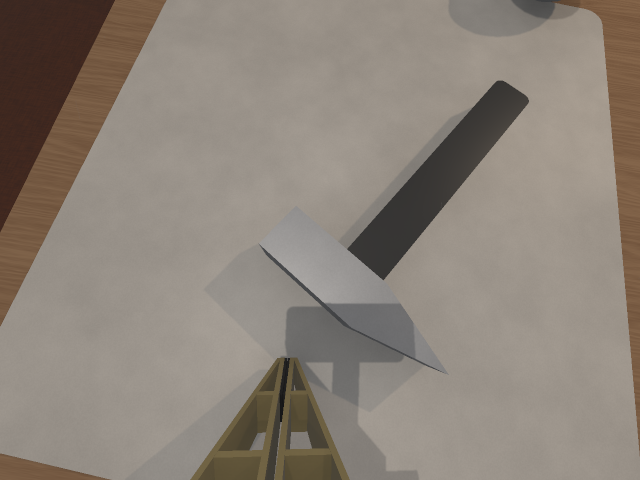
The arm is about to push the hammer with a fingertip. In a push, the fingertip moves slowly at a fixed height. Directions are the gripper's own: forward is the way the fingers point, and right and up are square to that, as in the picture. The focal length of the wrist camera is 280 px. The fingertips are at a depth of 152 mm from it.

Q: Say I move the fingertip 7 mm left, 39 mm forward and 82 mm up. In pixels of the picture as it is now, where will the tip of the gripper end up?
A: (280, 213)

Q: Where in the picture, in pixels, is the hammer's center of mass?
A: (348, 273)

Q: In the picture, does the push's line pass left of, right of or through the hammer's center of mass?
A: Left of it

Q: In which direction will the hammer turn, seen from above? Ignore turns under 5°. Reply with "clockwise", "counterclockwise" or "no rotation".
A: clockwise
